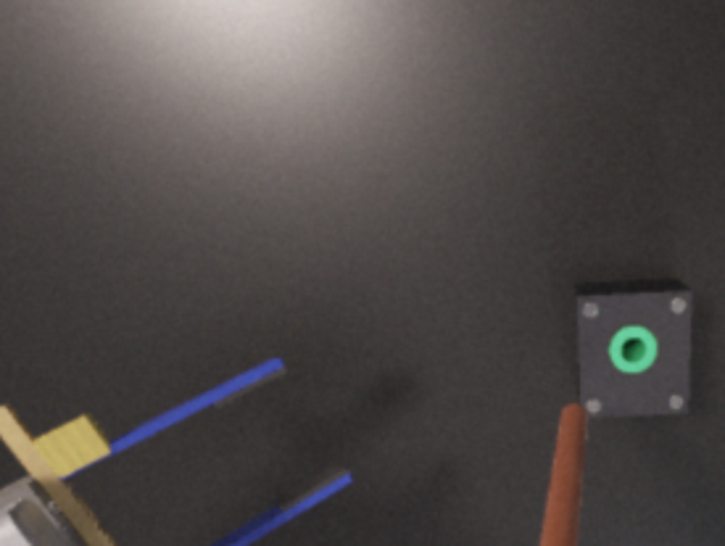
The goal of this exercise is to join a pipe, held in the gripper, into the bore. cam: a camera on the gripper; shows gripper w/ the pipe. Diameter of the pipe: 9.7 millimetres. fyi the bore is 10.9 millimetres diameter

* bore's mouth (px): (633,350)
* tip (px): (574,416)
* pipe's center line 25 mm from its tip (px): (571,445)
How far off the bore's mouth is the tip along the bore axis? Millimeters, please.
Unclear from this far: probably 36 to 67 mm. A closer look would settle it.
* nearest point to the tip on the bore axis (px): (645,376)
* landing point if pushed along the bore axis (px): (571,386)
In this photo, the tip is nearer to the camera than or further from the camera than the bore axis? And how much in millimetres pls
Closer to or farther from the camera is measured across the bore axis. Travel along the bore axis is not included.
7 mm further
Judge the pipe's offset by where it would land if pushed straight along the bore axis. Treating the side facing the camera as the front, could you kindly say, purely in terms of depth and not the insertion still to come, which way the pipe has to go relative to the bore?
Toward the front
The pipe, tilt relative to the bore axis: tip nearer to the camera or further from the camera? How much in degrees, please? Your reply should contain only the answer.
3 degrees nearer
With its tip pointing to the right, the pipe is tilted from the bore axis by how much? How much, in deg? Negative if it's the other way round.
6
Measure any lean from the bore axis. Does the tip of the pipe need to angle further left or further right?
Further left
